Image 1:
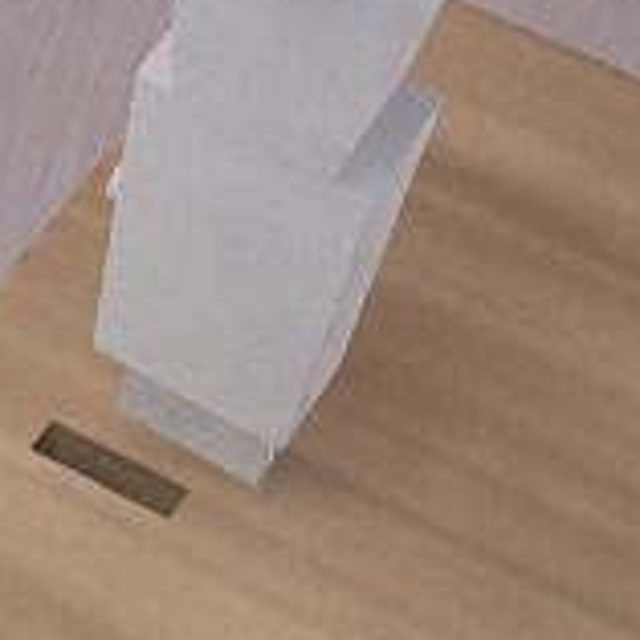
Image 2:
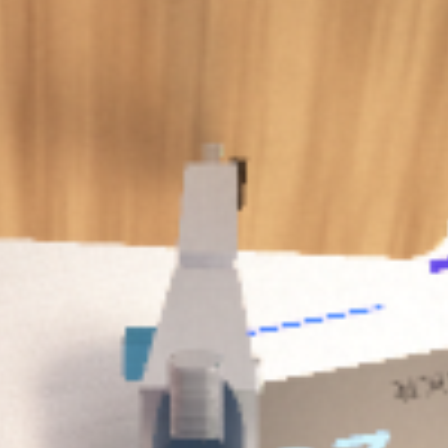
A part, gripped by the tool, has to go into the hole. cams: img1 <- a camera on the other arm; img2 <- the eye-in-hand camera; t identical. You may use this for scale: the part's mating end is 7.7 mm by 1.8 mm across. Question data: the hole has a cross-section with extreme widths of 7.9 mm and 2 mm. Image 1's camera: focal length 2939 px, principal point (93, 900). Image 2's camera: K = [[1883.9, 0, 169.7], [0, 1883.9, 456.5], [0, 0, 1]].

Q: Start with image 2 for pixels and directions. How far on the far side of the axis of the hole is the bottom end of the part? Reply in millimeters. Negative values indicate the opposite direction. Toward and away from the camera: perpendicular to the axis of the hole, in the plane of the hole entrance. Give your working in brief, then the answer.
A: Image 2: leading end at (212, 171), hole at (236, 184)
Image 1: leading end at (195, 435), hole at (109, 469)
Let g be the gap along the axis, d the offset away from image 2's camera, and s the offset to the right in image 2
s ≈ -2.8 mm
In image 2 it looks -1.5 mm out along the axis: 0.65 g + 0.76 d + 0.01 s = -1.5
In image 1 it looks 4.1 mm across the axis (right is positive): -0.86 d - 0.51 s = 4.1
Solving: g = 1.4 mm, d = -3.1 mm
Final answer: -3.1
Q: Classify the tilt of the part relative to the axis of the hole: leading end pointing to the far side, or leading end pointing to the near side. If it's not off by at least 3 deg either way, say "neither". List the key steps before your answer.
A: Leading end at (212, 171)
30 mm back along its center line: (204, 324)
If it were straight, that would be at (209, 359)
The difference has a component of 32.2 px to the near side
At about 6.77 px/mm, that's 32.2 / 6.77 = 4.8 mm
Its tail end leans asin(4.8 / 30) = 9° that way, so its leading end points to the far side
Final answer: far side
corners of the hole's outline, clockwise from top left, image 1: (52, 419), (191, 489), (168, 519), (29, 448)
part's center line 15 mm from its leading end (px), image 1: (248, 239)
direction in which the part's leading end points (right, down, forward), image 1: [-0.12, 0.42, 0.90]
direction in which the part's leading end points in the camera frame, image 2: [0.04, -0.64, 0.77]
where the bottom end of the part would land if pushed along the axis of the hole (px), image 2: (212, 163)
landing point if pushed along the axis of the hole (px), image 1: (194, 452)
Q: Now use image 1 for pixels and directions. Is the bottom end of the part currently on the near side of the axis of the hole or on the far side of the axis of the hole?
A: far side
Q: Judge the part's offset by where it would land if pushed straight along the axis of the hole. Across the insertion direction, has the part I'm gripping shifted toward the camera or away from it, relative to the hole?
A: It has shifted away from the camera.
